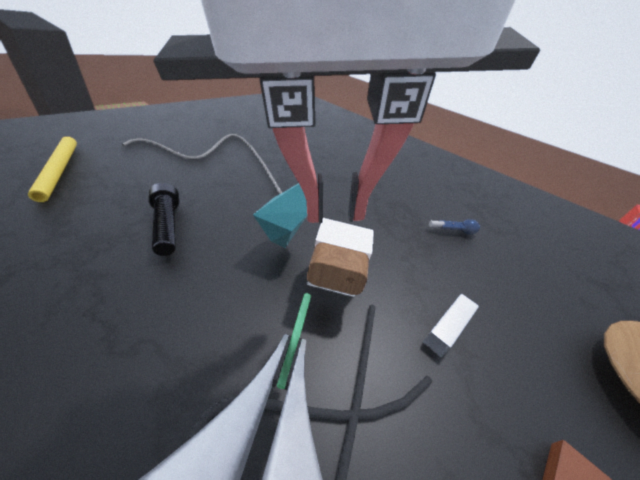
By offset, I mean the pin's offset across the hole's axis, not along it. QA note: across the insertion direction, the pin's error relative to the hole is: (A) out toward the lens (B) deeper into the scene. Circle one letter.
B
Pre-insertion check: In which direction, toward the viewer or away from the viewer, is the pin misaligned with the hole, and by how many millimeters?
Away from the viewer, 4.4 mm
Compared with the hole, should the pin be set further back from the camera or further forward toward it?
Further forward
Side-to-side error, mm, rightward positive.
-24.5 mm
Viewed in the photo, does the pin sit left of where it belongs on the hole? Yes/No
Yes
